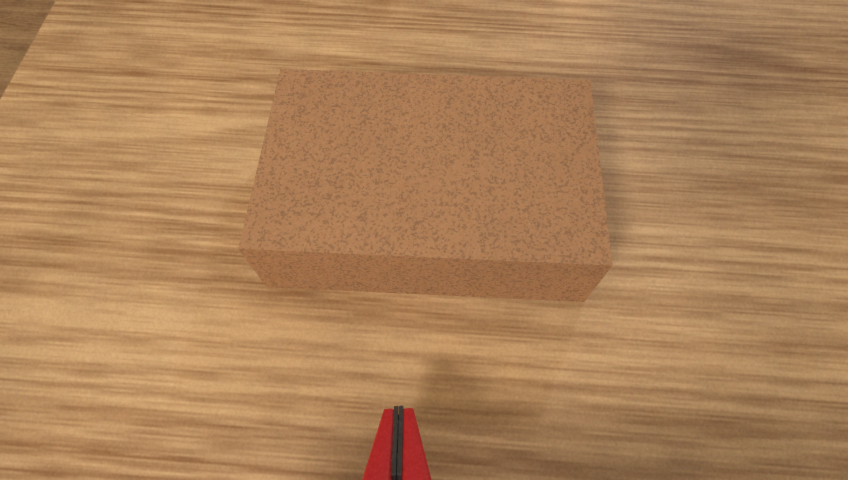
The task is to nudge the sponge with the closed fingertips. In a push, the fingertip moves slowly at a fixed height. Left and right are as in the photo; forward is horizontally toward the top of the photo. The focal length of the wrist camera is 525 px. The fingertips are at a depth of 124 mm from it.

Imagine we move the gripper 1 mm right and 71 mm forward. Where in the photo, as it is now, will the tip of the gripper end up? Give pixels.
(409, 175)

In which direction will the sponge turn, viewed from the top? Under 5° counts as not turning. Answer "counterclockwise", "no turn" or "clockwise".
clockwise
